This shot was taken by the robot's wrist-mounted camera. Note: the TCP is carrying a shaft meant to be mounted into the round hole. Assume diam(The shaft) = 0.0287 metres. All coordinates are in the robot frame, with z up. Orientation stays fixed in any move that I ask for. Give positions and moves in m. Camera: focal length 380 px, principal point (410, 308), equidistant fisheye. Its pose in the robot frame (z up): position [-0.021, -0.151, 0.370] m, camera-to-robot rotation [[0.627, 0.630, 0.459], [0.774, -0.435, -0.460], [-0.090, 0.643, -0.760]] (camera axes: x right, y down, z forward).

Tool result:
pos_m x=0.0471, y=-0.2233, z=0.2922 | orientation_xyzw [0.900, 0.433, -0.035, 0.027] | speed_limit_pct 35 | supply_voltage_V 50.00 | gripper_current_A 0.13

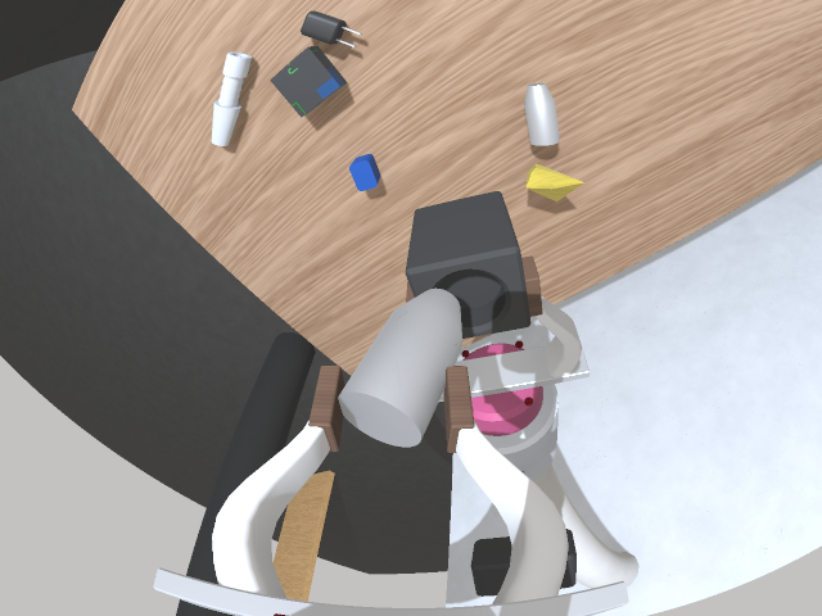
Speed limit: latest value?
35%
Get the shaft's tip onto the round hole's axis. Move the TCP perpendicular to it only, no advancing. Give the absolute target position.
x=0.0559, y=-0.2153, z=0.2920
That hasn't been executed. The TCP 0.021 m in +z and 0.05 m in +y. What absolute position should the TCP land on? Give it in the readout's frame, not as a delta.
x=0.0471, y=-0.1733, z=0.3132
